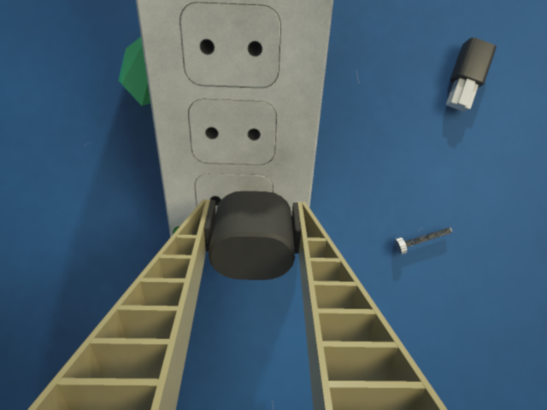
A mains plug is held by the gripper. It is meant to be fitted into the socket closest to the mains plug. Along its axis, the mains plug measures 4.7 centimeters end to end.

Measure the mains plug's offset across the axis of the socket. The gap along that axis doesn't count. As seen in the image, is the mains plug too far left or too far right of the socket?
Too far right

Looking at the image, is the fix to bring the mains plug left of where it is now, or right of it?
The fix is to bring it left.

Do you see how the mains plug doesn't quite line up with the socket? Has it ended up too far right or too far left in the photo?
It's ended up too far right.

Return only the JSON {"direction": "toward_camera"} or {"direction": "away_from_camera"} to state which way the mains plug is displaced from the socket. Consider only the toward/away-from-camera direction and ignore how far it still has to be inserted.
{"direction": "toward_camera"}

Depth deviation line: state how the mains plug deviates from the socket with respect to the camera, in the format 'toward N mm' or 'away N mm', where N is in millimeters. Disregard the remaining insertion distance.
toward 4.8 mm

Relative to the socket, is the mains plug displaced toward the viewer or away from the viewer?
Toward the viewer
